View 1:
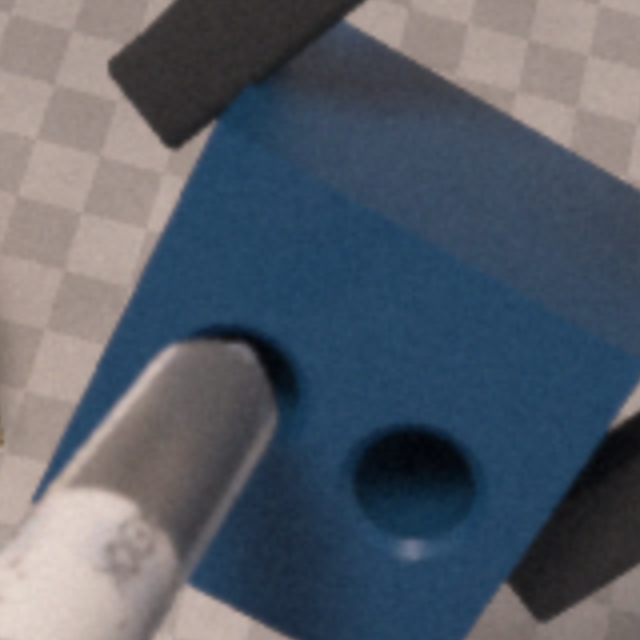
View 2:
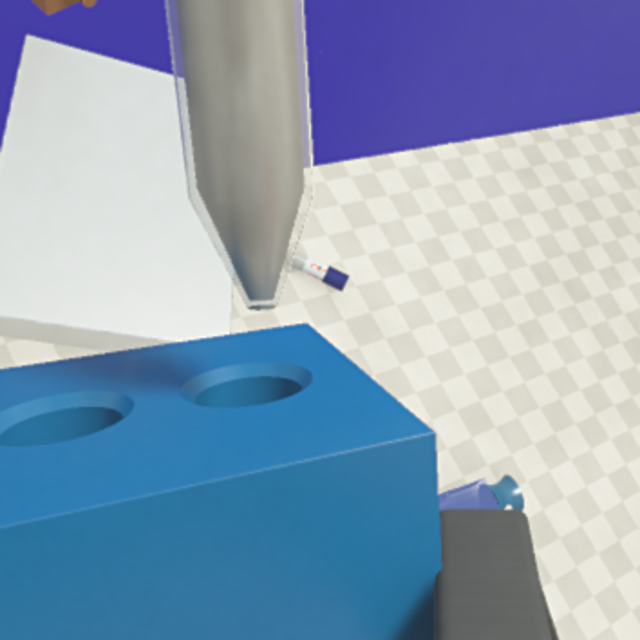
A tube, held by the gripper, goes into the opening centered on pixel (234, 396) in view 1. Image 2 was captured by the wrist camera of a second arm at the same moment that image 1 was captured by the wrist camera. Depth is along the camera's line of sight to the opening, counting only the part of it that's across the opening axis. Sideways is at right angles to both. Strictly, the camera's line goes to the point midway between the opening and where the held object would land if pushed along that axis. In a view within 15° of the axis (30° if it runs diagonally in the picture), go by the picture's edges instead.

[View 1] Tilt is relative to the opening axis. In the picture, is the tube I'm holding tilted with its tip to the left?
No
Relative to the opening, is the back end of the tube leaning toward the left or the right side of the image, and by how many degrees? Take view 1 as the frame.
Toward the left side, 3 degrees
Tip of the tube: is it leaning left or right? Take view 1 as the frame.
Right.
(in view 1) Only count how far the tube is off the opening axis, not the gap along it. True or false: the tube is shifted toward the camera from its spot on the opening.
True
